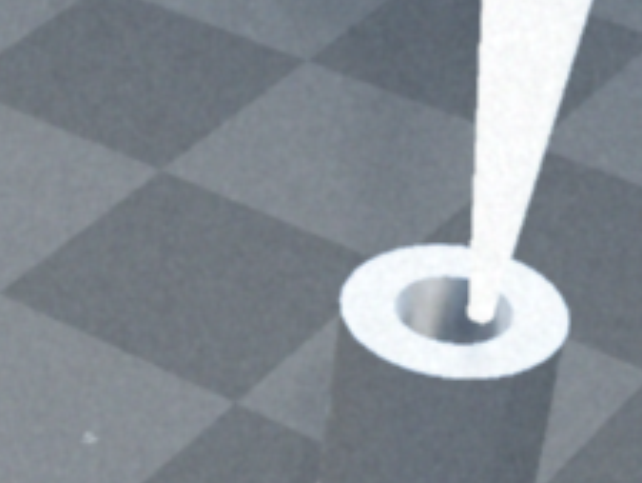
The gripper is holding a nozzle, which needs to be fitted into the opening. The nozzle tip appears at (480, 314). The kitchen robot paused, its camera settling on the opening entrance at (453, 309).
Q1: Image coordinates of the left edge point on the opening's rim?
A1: (393, 301)
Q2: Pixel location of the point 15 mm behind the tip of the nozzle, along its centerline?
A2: (508, 155)
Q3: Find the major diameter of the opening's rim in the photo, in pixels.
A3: 122 px
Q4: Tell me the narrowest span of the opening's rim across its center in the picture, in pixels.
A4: 69 px
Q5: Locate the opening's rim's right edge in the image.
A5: (514, 318)
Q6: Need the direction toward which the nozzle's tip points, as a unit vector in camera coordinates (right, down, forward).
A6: [0.04, 0.75, 0.66]
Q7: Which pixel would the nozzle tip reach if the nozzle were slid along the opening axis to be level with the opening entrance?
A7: (476, 336)
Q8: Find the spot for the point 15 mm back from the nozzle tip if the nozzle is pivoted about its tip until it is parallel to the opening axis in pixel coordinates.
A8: (508, 155)
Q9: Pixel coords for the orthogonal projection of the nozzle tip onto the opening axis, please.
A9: (457, 288)
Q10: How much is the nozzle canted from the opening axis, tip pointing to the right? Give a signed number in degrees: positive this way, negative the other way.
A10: 0
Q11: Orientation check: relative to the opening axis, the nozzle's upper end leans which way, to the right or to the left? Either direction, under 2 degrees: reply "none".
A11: none
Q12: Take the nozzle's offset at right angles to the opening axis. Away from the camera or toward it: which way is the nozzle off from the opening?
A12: toward
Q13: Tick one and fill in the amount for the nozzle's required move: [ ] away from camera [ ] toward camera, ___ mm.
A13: Away from camera, 3.2 mm
